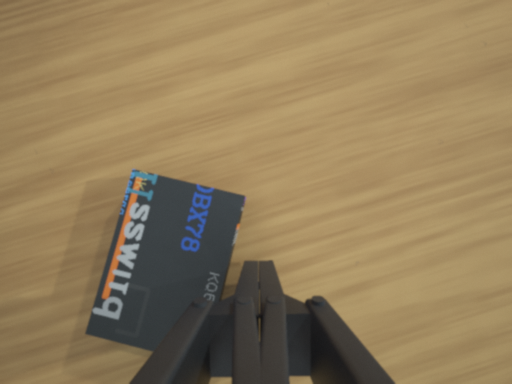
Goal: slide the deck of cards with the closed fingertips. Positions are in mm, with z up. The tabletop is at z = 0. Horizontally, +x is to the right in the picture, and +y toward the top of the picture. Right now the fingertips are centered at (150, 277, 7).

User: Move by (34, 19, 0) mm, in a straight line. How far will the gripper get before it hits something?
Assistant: All the way
